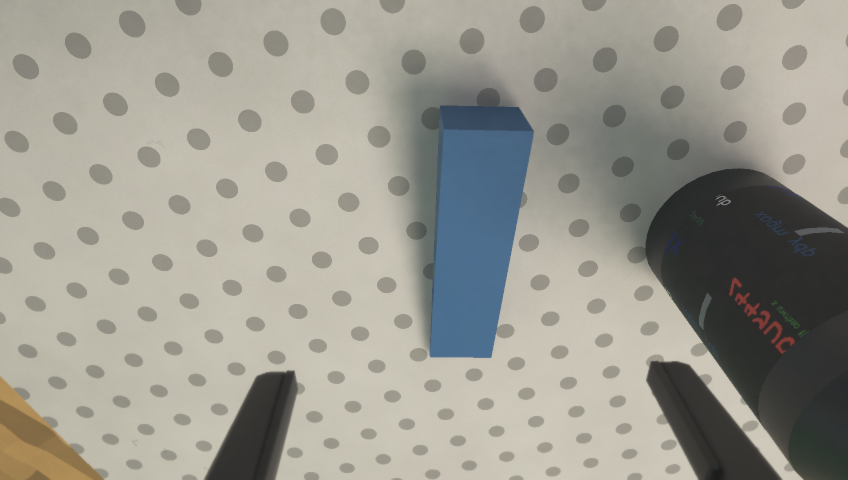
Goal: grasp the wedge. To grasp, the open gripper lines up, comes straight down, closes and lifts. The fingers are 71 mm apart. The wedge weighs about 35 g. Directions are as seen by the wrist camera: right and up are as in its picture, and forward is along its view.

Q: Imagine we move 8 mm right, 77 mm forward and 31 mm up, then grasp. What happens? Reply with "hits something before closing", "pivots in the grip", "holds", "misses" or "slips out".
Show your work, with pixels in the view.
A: Open fingertips: [372, 230] and [577, 225]
Their height above the table: 11 mm
Way in: clear.
The fingers overlap it by 7 mm from their tips.
Width at the pads: 25 mm
Once gripped, the pads press on it head-on.
Weight: about 35 g
Center of mass: [473, 223], 1 mm horizontally from the middle of where it's gripped
The pads can hold that.
Answer: holds
